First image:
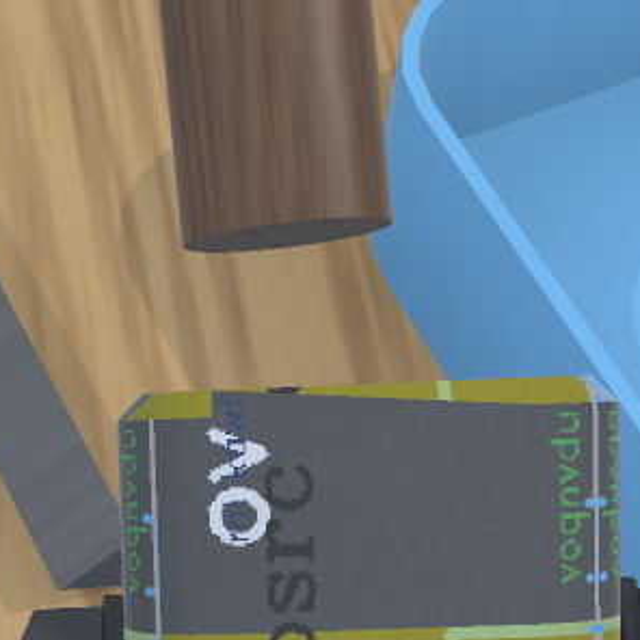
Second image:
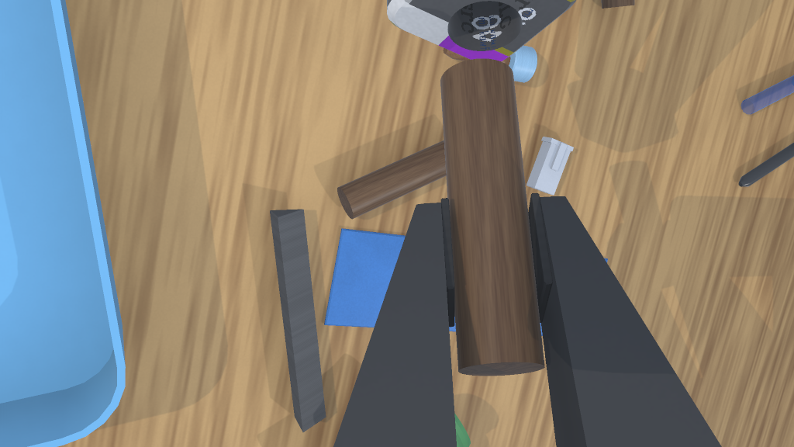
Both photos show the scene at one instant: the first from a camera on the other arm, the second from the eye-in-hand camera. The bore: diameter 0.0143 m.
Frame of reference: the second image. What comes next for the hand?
Swing the held peg's tail end 4° towards the camera, pivoting on its tip. Move the held peg 2 mm right and 3 mm towards the camera. Then guide it straight in.
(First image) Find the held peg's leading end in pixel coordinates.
(286, 235)
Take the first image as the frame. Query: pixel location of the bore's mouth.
(295, 390)
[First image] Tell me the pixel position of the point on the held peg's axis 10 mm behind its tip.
(272, 82)
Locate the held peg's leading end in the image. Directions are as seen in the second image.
(476, 79)
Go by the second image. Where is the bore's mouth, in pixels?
(484, 27)
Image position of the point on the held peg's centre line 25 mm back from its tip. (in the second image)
(487, 200)
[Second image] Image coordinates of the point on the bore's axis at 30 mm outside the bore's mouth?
(492, 163)
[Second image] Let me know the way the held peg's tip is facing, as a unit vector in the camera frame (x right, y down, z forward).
[-0.03, -0.93, 0.36]
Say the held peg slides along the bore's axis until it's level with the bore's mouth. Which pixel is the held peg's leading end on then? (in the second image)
(474, 36)
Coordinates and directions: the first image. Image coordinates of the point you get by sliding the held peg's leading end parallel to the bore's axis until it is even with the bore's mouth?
(291, 390)
